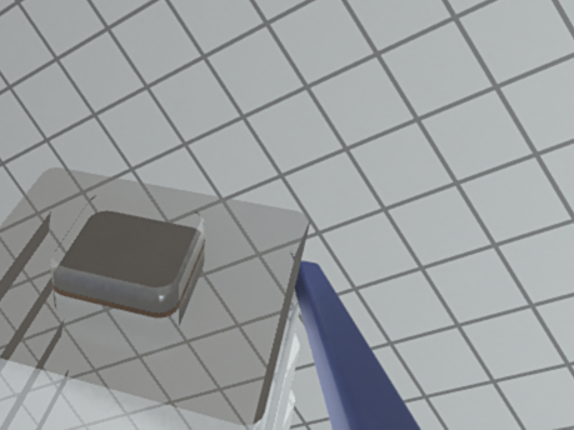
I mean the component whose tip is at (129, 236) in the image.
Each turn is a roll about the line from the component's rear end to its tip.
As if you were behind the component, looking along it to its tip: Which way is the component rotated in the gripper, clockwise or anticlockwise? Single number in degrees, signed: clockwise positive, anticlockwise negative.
-20
